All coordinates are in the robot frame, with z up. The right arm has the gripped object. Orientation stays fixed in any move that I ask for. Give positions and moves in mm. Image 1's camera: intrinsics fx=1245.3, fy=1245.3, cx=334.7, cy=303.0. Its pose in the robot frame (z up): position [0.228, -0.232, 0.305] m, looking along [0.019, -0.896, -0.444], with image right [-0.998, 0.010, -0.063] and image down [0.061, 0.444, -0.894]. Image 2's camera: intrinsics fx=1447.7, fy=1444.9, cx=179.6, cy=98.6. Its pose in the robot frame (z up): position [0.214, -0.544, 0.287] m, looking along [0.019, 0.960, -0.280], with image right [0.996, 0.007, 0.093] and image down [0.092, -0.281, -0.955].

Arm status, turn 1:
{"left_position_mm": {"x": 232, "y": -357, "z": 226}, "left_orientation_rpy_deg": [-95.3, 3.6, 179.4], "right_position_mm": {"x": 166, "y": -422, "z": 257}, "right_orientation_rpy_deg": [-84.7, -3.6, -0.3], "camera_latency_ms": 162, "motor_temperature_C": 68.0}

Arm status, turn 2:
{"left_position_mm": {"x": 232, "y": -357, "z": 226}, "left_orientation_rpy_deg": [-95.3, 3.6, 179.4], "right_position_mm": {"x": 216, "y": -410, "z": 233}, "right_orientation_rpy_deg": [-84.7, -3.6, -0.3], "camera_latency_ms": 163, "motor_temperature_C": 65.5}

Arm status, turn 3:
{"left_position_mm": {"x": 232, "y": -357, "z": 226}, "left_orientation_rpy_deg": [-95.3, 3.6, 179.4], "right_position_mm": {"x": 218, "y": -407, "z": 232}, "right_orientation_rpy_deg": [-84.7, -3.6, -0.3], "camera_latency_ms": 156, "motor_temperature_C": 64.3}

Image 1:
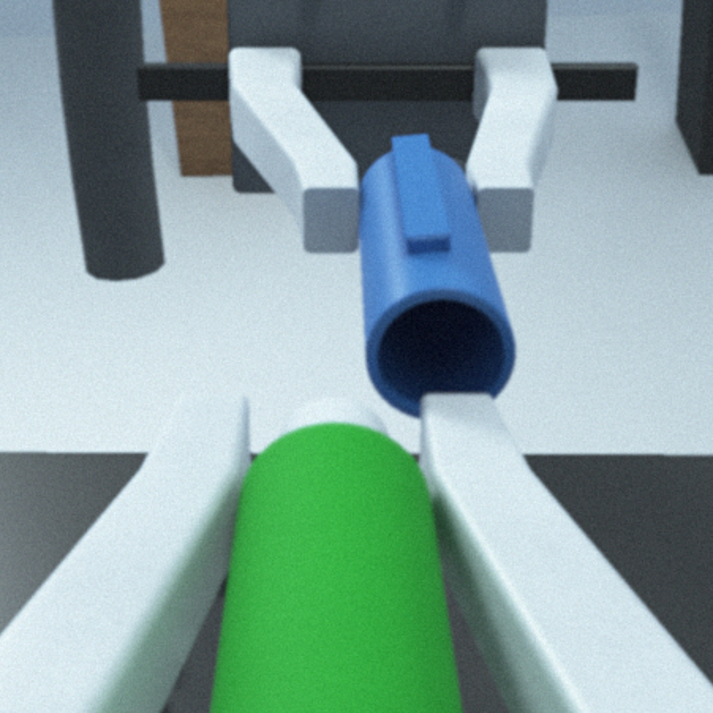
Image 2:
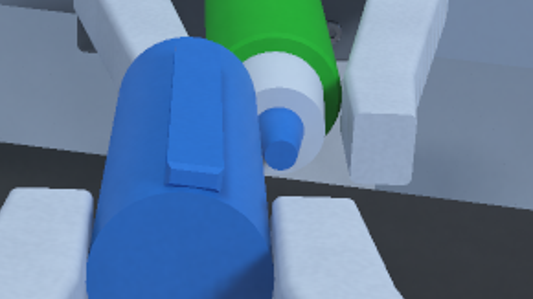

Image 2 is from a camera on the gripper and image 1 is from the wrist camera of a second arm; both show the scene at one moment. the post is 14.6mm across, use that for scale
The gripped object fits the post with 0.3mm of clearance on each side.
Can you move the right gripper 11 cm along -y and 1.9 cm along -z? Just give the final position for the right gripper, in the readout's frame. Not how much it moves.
{"x": 218, "y": -517, "z": 213}
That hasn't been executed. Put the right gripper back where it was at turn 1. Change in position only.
{"x": -52, "y": -15, "z": 25}
